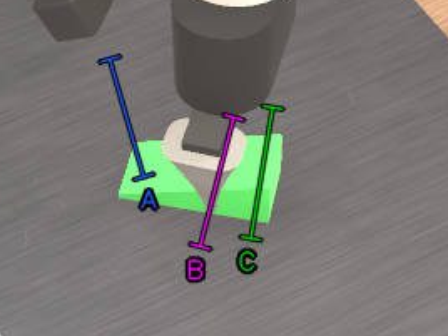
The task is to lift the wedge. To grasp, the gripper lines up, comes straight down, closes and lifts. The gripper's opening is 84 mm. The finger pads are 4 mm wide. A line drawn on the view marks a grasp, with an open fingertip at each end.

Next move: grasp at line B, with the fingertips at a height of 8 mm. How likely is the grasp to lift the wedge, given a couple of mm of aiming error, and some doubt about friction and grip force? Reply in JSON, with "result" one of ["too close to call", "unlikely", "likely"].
{"result": "likely"}
